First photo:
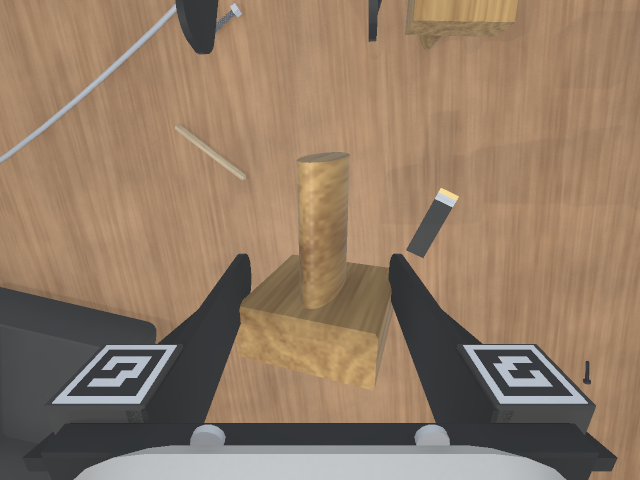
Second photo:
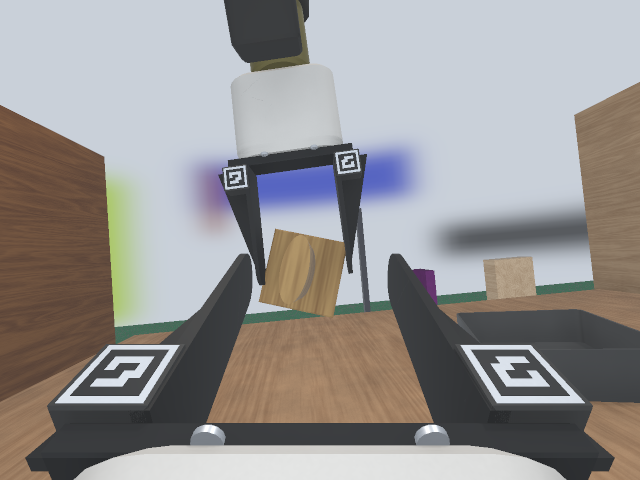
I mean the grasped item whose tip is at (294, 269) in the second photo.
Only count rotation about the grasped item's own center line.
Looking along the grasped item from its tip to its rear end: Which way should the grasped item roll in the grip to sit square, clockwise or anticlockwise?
anticlockwise
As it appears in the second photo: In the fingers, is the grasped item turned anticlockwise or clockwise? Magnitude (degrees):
clockwise, 19°
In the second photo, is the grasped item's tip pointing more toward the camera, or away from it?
toward
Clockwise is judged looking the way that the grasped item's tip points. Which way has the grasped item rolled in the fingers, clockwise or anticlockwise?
anticlockwise
